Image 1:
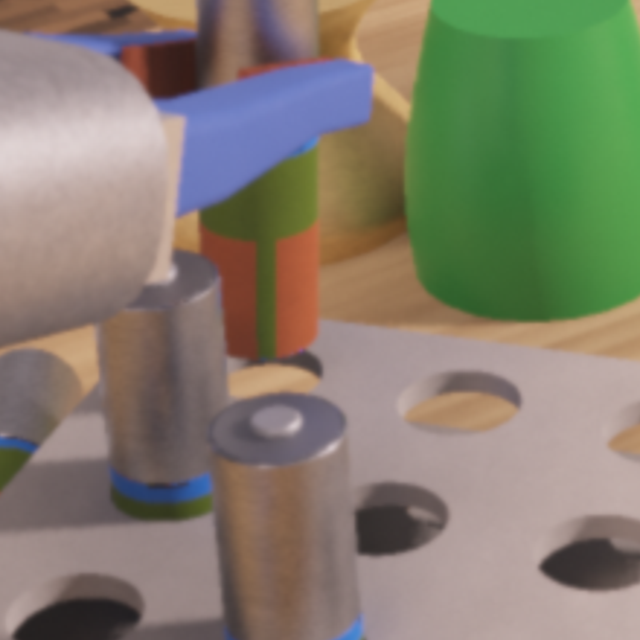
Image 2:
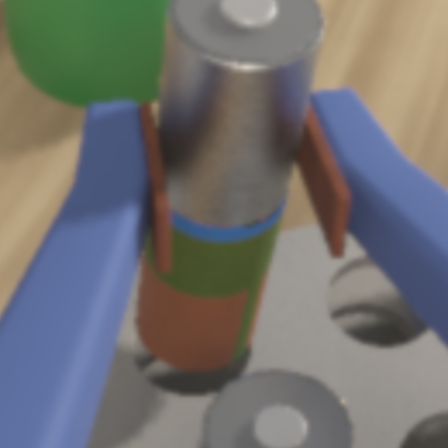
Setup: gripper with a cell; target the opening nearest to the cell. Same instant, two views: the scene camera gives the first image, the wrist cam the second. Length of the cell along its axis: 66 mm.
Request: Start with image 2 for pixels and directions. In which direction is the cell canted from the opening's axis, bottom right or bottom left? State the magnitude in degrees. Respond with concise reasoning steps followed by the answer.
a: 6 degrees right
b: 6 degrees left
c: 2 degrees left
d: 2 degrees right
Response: Bottom at [194, 323]
50 mm back along its center line: [232, 103]
If it were straight, that would be at [216, 120]
The difference has a component of 14.9 px right
At about 8.19 px/mm, that's 14.9 / 8.19 = 1.8 mm
Its top leans asin(1.8 / 50) = 2° that way, so its bottom points left
Final answer: c
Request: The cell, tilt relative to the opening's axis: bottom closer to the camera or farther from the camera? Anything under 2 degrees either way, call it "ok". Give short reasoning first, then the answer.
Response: If it were straight, the cell would be seen about 30° from end-on
It's seen about 34° from end-on
Its top leans 34 - 30 = 4° farther from the camera, so its bottom points closer to the camera
Final answer: Closer
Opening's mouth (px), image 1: [262, 374]
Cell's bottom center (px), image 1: [259, 333]
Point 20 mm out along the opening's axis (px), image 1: [252, 260]
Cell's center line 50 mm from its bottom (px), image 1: [257, 34]
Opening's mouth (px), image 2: [191, 345]
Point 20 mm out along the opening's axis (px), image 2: [198, 281]
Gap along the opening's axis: 7.4 mm
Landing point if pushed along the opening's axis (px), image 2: [192, 345]
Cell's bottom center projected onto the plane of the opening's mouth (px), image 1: [262, 374]
